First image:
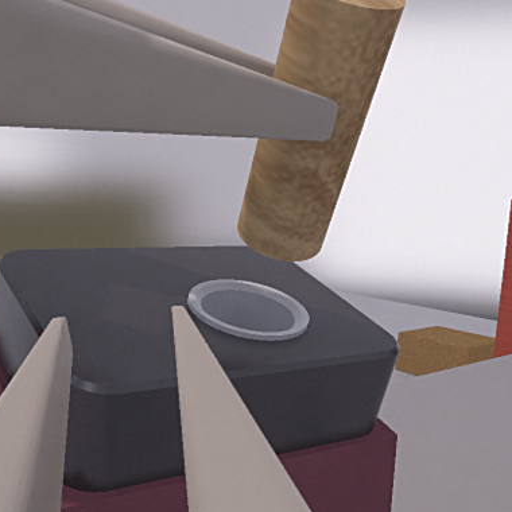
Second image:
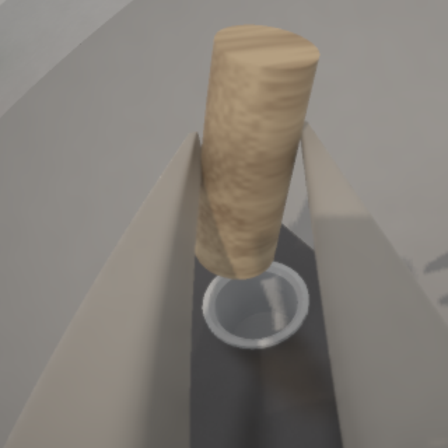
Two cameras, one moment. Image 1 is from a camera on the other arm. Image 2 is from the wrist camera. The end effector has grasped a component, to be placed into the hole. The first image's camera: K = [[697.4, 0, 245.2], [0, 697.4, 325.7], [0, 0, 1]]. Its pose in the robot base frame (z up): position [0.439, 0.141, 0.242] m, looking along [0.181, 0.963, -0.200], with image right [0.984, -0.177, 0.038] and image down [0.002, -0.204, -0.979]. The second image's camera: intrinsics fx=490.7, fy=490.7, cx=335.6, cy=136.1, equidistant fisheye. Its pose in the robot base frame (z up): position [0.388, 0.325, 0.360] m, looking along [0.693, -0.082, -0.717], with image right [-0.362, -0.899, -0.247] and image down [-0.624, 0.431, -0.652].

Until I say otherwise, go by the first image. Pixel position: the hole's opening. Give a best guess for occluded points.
(249, 305)
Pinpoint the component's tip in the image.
(279, 234)
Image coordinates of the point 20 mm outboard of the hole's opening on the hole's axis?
(262, 249)
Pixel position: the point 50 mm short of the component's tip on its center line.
(323, 84)
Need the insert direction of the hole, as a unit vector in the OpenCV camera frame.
[-0.20, 0.88, 0.44]
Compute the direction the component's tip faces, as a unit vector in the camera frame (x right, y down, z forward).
[-0.20, 0.73, 0.66]
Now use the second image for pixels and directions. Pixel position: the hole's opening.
(255, 300)
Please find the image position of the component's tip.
(234, 248)
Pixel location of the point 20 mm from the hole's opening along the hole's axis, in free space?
(246, 267)
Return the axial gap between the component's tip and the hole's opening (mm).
25.1 mm
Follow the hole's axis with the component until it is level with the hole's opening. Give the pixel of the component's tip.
(245, 291)
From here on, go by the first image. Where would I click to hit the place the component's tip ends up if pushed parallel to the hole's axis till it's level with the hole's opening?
(263, 304)
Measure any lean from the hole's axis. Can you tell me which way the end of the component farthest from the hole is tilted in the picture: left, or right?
Right
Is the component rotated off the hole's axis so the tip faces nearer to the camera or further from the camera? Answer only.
further
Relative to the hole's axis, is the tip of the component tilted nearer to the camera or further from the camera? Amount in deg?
further, 15.0°
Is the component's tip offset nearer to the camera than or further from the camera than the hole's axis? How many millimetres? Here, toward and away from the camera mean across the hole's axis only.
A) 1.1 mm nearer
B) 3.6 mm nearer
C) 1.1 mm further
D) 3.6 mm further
D
